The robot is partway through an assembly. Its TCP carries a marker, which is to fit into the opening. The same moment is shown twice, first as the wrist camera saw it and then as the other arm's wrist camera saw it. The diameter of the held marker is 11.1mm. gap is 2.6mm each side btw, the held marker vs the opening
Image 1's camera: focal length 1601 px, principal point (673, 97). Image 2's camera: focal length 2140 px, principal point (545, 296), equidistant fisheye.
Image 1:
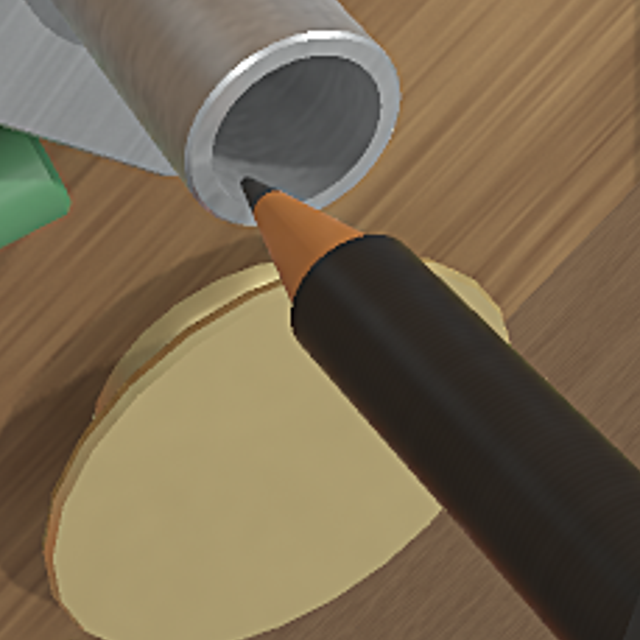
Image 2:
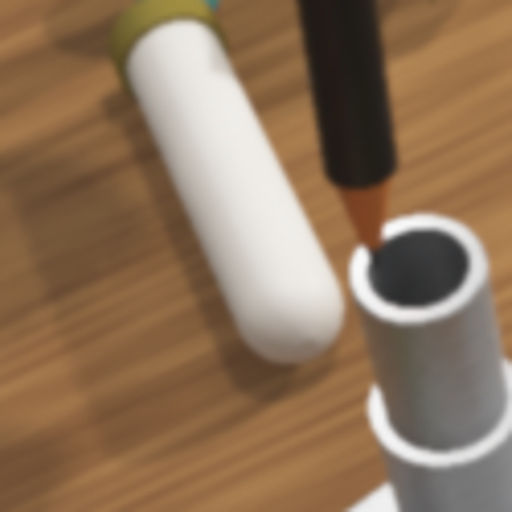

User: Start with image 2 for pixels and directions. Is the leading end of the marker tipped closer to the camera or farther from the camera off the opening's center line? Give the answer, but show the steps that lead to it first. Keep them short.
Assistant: If it were straight, the marker would be seen about 41° from end-on
It's seen about 49° from end-on
Its tail end leans 49 - 41 = 8° farther from the camera, so its leading end points closer to the camera
So: closer
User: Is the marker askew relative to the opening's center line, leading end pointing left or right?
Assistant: left
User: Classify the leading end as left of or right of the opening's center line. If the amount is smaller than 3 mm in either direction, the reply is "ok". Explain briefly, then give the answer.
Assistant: Leading end at (375, 267), opening at (417, 267)
Gap along the axis ≈ 1.7 mm
Pushed straight in, it lands at (377, 274)
Its miss has a component of 40.7 px left
Scale that way ≈ 6.64 px/mm
Offset = 40.7 / 6.64 = 6.1 mm
So: left
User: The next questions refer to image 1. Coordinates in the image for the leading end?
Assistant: (246, 182)
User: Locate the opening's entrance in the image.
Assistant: (298, 133)
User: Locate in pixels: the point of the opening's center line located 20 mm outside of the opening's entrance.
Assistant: (412, 271)
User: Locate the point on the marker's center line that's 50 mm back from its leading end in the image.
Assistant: (577, 529)
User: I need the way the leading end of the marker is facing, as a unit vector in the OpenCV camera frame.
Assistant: [-0.61, -0.42, 0.67]
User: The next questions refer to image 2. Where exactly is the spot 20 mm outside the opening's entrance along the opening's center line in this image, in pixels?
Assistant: (398, 178)
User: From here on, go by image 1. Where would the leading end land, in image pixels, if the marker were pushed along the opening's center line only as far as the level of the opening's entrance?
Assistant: (238, 171)
